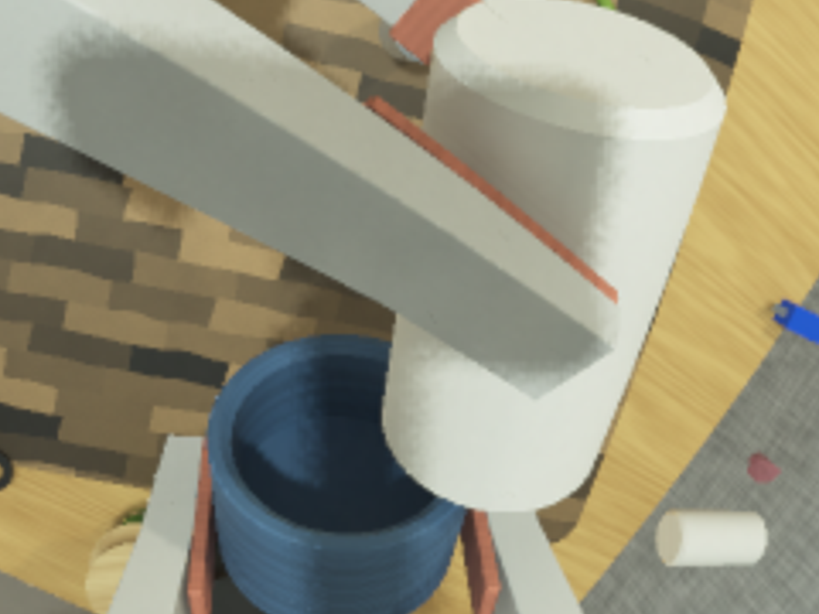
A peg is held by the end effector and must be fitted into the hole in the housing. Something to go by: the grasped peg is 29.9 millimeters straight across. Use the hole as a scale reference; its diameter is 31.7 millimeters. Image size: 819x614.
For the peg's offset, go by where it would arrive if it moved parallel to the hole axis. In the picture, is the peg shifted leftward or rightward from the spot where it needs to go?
It's shifted rightward.
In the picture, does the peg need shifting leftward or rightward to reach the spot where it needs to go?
It needs shifting leftward.
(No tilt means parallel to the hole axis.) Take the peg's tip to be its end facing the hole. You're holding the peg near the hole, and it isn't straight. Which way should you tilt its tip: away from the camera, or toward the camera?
away
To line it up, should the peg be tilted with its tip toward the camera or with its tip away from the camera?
Tilt it 3° with its tip away from the camera.
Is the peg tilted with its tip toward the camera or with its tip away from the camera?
It's tilted 3° with its tip toward the camera.
